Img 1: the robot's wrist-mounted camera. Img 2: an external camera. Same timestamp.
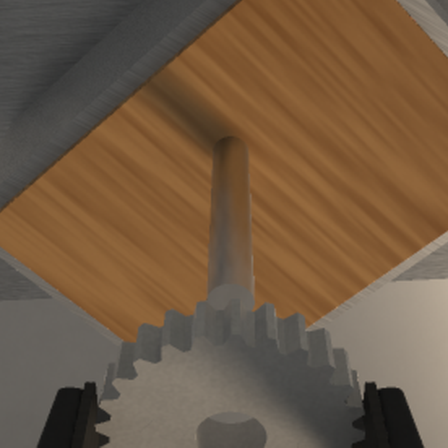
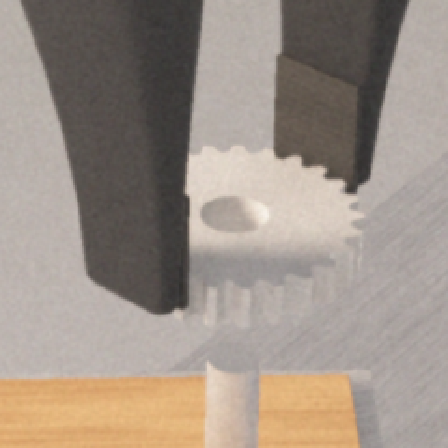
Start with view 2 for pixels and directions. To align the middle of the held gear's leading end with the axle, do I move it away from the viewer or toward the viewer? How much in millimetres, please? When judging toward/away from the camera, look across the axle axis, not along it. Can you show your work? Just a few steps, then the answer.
View 2: leading end at (232, 251), axle at (234, 357)
View 1: leading end at (231, 399), axle at (230, 302)
Let g be the gap along the axis, d the offset away from view 2's camera, and s the offset to the right in view 2
s ≈ -0.8 mm
In view 2 it looks 17.3 mm out along the axis: 0.8 g + 0.6 d = 17.3
In view 1 it looks 0.1 mm across the axis (right is positive): -0.78 d - 0.63 s = 0.1
Solving: g = 21.2 mm, d = 0.5 mm
Final answer: Toward, 0.5 mm

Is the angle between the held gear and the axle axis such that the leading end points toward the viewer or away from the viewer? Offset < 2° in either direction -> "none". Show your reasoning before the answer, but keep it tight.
If it were straight, the held gear would be seen about 56° from end-on
It's seen about 56° from end-on
Its rear end leans 56 - 56 = 0°
Final answer: none

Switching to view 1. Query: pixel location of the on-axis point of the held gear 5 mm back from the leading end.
(230, 425)

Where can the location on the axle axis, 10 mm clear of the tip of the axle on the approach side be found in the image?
(230, 342)

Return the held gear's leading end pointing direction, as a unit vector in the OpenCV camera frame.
[0.01, -0.41, 0.91]

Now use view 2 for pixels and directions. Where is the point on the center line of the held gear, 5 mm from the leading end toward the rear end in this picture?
(233, 225)

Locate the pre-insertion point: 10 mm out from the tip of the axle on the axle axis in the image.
(235, 309)

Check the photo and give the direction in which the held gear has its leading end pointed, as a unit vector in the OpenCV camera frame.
[-0.02, 0.84, 0.54]

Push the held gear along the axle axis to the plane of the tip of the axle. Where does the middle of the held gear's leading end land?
(229, 355)

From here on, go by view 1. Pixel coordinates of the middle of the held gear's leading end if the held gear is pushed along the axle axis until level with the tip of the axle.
(231, 306)
